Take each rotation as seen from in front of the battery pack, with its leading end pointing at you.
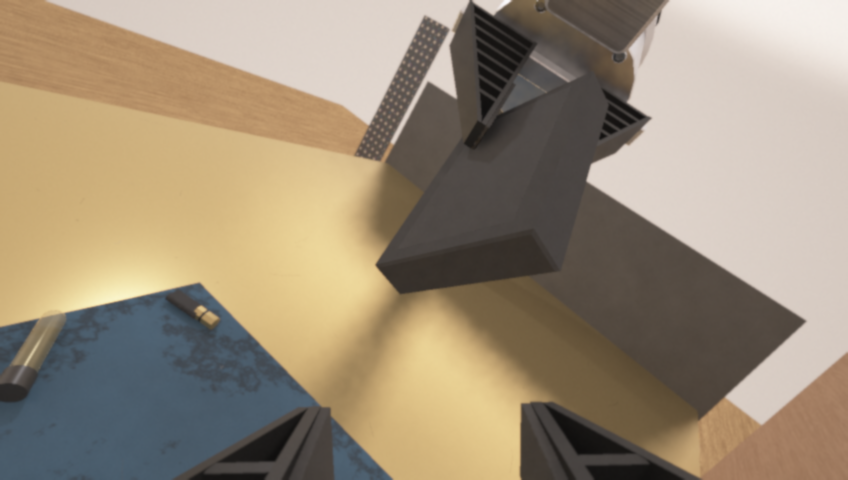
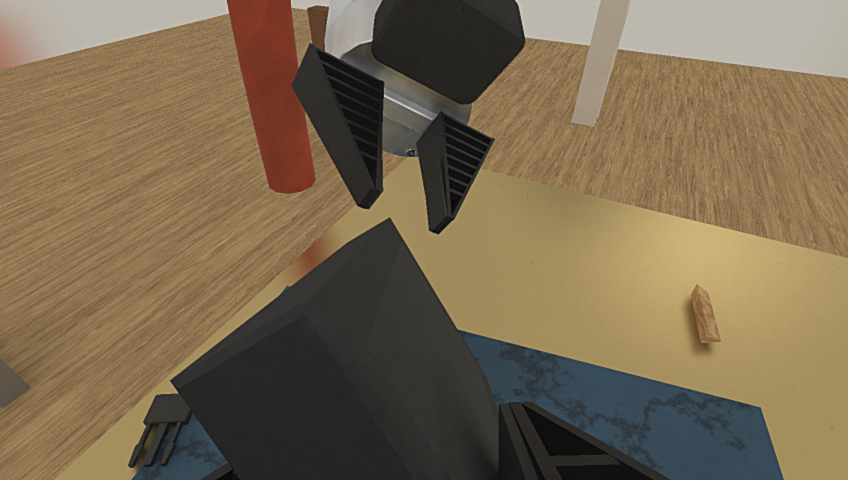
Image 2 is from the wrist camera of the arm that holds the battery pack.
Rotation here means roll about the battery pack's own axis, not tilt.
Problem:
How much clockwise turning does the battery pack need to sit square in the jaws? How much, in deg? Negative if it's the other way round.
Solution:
-29.5
